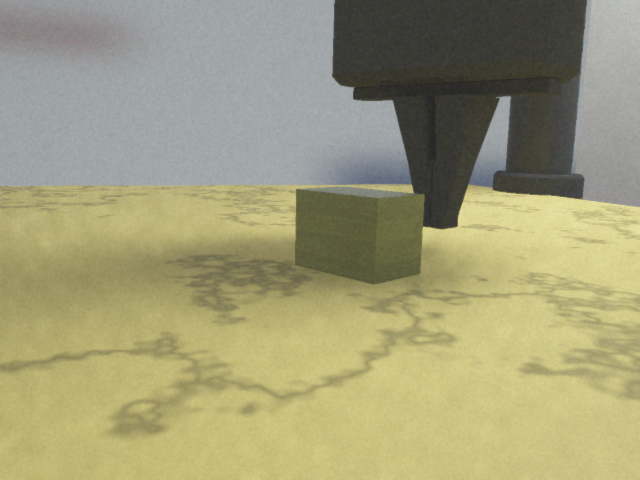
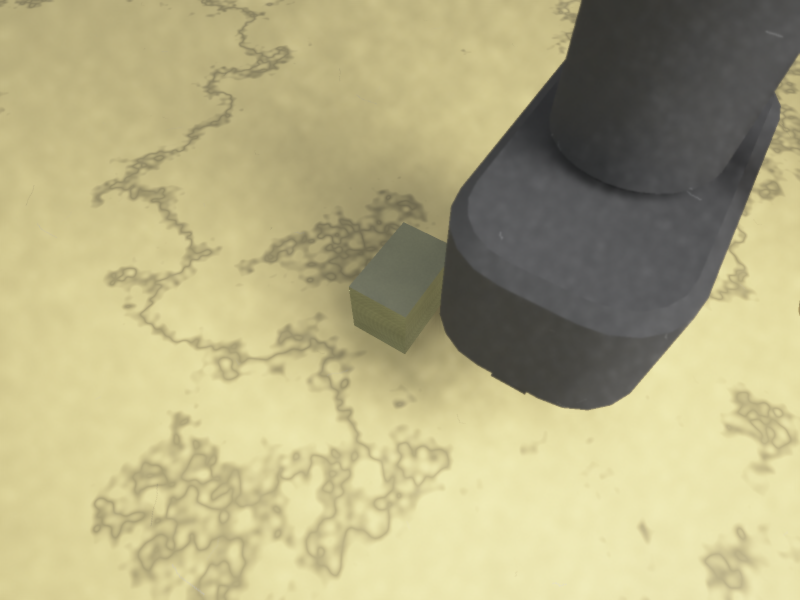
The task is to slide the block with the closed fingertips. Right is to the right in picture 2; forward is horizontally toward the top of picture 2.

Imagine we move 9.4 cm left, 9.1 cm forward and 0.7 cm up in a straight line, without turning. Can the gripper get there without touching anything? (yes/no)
no
